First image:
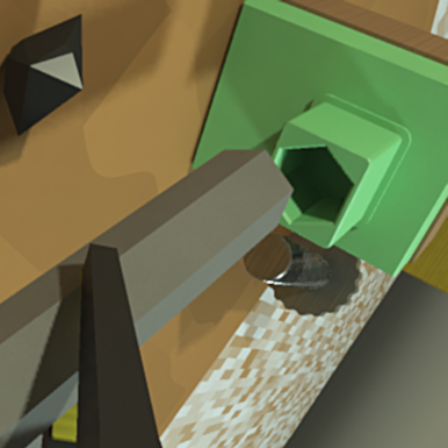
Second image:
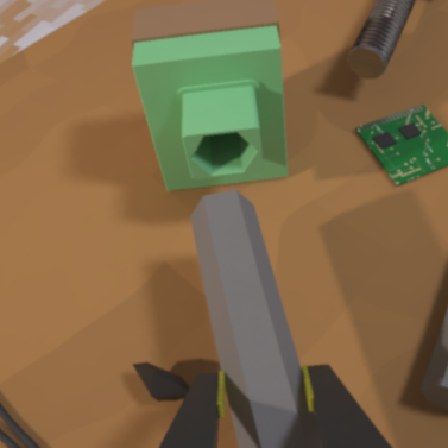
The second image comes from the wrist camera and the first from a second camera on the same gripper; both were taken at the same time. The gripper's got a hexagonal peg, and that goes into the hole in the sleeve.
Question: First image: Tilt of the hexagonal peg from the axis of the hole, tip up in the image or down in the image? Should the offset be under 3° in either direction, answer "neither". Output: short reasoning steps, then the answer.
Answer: Tip at (250, 187)
50 mm back along its center line: (120, 289)
If it were straight, that would be at (127, 265)
The difference has a component of 27.0 px down in the image
At about 4.44 px/mm, that's 27.0 / 4.44 = 6.1 mm
Its tail end leans asin(6.1 / 50) = 7° that way, so its tip points up in the image
So: Up
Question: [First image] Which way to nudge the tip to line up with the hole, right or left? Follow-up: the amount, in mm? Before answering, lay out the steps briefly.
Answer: Tip at (250, 187), hole at (307, 186)
Gap along the axis ≈ 19.5 mm
Pushed straight in, it lands at (286, 165)
Its miss has a component of 24.1 px left
Scale that way ≈ 3.77 px/mm
Offset = 24.1 / 3.77 = 6.4 mm
So: Right, 6.4 mm
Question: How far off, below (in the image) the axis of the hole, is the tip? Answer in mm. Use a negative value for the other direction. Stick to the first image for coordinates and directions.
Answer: -4.2
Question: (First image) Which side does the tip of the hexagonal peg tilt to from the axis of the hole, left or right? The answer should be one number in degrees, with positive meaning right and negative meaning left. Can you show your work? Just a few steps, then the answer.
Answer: Tip at (250, 187)
50 mm back along its center line: (120, 289)
If it were straight, that would be at (127, 265)
The difference has a component of 7.2 px left
At about 4.44 px/mm, that's 7.2 / 4.44 = 1.6 mm
Its tail end leans asin(1.6 / 50) = 2° that way, so its tip points right
So: 2
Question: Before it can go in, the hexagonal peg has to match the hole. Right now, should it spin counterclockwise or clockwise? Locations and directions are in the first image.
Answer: counterclockwise
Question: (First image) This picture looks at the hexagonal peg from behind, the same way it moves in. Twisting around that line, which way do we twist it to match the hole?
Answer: Counterclockwise.
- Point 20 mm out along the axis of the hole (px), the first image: (271, 211)
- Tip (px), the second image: (222, 210)
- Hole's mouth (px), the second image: (224, 154)
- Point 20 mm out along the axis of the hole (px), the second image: (227, 198)
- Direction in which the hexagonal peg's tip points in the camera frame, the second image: [-0.24, -0.67, 0.70]
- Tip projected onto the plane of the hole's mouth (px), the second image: (219, 168)
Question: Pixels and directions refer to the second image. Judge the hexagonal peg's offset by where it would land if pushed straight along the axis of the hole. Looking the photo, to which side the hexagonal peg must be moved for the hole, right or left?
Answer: Right
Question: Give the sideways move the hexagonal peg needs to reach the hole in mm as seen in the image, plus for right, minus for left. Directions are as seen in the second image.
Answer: +2.1 mm
